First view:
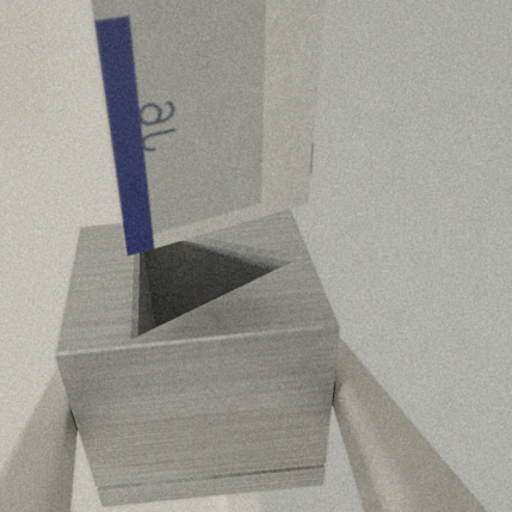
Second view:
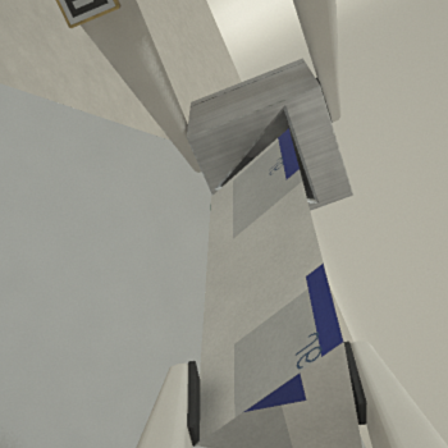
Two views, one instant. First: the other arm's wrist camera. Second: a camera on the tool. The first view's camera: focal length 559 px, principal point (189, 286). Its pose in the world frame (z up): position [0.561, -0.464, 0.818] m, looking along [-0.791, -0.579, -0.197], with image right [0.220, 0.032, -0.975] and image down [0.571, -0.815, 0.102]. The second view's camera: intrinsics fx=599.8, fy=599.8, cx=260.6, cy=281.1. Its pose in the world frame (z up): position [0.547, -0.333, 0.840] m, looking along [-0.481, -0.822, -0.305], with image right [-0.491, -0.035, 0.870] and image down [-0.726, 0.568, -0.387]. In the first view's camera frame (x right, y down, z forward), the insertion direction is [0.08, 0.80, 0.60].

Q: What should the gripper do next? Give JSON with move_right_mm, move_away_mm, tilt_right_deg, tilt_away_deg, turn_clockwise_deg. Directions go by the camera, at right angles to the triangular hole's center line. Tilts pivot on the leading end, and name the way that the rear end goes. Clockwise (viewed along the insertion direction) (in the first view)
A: {"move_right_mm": -2.5, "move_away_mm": 0.4, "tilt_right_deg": -2, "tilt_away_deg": -1, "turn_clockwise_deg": -8}
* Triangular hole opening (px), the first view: (189, 268)
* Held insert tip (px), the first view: (197, 204)
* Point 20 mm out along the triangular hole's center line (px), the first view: (179, 170)
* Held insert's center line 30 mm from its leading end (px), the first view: (187, 16)
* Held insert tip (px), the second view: (269, 184)
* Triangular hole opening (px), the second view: (273, 167)
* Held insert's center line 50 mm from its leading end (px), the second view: (280, 264)
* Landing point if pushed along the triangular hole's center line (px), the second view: (265, 168)
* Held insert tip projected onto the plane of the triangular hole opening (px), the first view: (202, 268)
